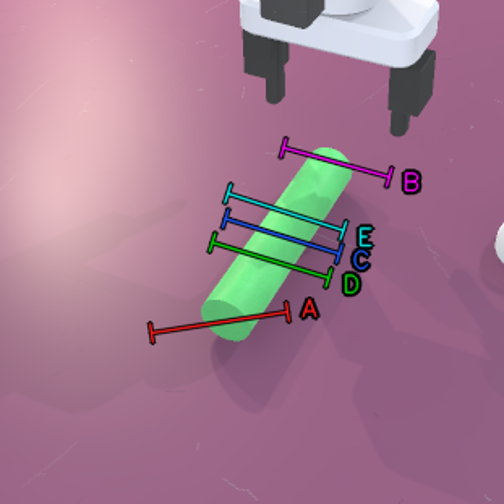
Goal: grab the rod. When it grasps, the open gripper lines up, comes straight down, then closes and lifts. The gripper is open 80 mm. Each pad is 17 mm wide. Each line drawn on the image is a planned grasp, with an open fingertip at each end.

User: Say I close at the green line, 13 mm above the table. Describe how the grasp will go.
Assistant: It's held firmly, and lifts cleanly.
